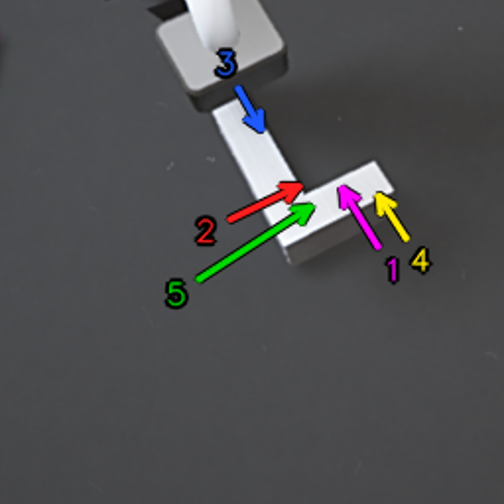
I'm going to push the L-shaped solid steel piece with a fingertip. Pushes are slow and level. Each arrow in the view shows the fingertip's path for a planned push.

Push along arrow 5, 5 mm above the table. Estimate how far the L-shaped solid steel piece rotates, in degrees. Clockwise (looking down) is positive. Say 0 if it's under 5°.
-25
